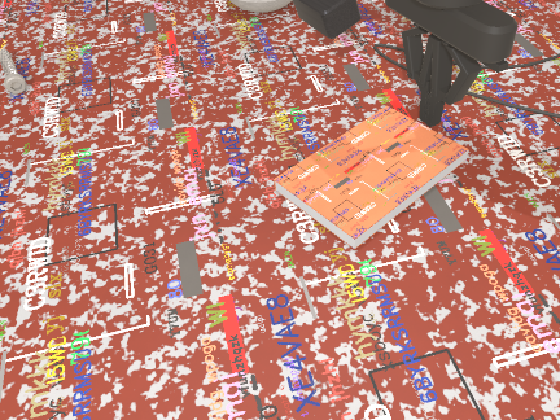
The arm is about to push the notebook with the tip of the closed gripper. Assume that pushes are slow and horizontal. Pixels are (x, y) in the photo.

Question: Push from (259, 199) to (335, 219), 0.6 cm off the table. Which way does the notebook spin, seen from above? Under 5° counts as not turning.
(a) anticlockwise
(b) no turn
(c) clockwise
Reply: a
